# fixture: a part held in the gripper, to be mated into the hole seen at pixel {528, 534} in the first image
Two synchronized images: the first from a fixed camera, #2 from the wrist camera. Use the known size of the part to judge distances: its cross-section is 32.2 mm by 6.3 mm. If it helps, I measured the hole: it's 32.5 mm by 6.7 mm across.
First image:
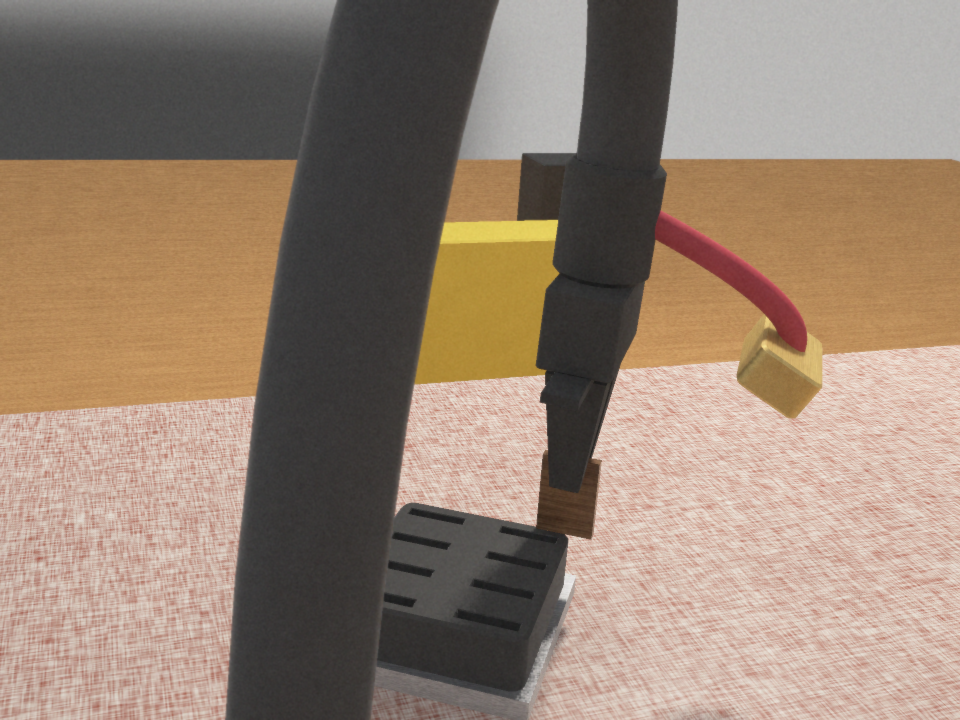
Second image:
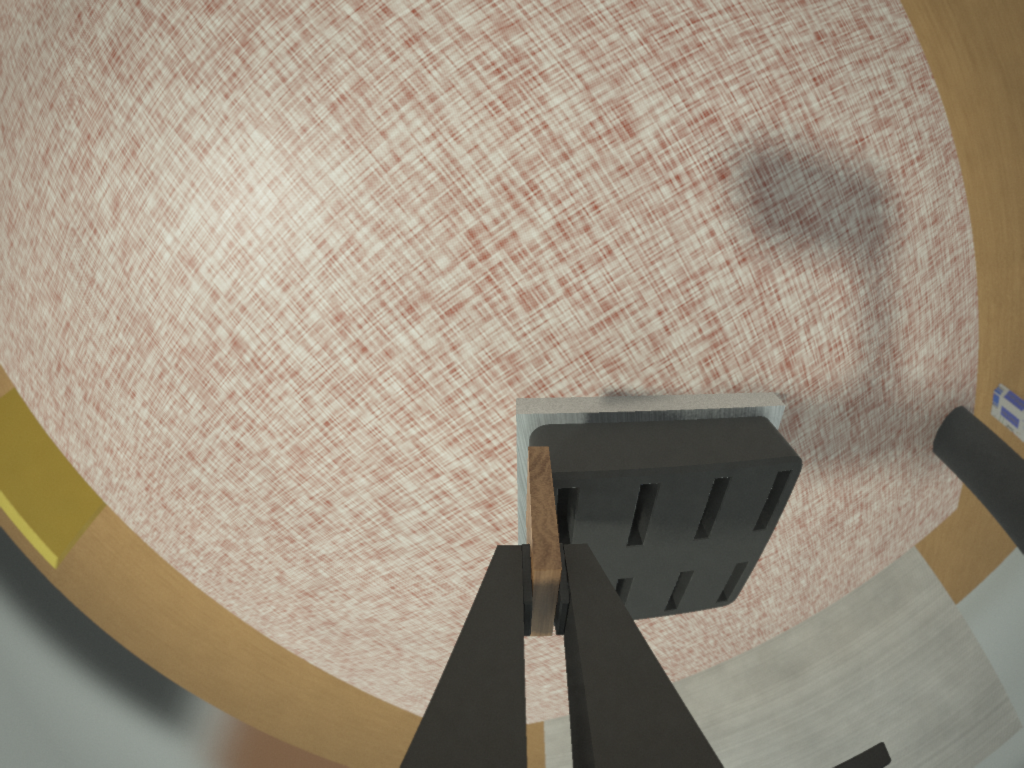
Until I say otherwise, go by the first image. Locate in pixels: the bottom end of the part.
[564, 531]
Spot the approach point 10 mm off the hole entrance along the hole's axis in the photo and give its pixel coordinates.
[529, 519]
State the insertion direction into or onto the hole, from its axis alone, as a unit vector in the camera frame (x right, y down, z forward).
[-0.06, 0.93, 0.36]
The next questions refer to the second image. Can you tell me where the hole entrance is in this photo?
[565, 522]
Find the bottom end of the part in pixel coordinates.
[536, 485]
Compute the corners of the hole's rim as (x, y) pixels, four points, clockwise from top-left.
[558, 489], [578, 488], [571, 550], [554, 551]
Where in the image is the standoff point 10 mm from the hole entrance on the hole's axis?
[568, 543]
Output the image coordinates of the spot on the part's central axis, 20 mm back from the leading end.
[539, 529]
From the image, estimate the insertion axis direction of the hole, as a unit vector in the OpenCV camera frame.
[0.00, -0.47, 0.88]
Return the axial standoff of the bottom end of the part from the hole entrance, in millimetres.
0 mm
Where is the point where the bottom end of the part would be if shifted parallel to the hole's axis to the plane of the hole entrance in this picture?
[536, 484]
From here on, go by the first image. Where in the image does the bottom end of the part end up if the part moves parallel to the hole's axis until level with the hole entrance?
[564, 531]
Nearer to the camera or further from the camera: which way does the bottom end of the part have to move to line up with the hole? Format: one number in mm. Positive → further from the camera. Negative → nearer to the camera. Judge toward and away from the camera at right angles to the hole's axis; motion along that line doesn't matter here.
-7
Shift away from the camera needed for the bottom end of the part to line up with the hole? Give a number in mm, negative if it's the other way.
-7
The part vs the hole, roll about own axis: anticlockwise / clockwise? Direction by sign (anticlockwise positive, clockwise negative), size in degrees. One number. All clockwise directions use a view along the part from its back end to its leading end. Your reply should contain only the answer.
-1.1
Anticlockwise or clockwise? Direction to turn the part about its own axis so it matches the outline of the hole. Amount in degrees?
Anticlockwise, 1.1°
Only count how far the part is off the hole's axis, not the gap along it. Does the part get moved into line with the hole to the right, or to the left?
left
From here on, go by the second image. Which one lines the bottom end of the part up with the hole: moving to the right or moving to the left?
Right
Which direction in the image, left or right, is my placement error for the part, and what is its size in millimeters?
Left, 8 mm
